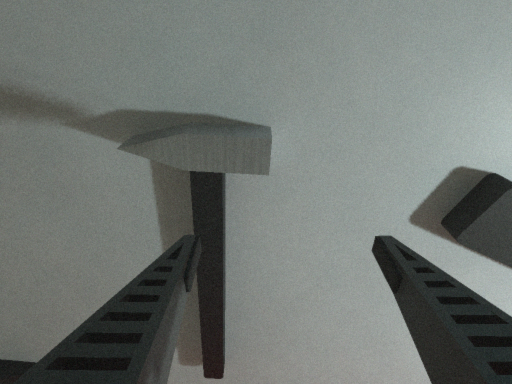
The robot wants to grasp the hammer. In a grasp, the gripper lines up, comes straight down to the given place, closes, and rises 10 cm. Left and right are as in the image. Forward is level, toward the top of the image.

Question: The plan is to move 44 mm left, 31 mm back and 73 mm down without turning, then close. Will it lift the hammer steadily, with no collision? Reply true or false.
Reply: true

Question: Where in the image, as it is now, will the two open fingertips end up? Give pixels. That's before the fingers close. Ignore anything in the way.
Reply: (160, 206) and (259, 206)

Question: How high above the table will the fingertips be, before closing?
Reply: 6 mm

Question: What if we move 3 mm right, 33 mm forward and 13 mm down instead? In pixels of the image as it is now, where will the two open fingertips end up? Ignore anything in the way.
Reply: (206, 149) and (387, 148)

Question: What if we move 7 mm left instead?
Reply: (183, 242) and (355, 242)

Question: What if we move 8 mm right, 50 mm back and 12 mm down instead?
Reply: (230, 302) and (360, 303)

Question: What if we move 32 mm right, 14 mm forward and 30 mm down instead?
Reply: (281, 176) and (427, 176)

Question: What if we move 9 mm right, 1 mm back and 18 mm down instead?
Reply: (229, 217) and (379, 217)

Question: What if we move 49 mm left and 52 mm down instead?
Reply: (129, 179) and (249, 179)

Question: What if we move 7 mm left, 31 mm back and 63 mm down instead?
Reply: (213, 215) and (317, 216)
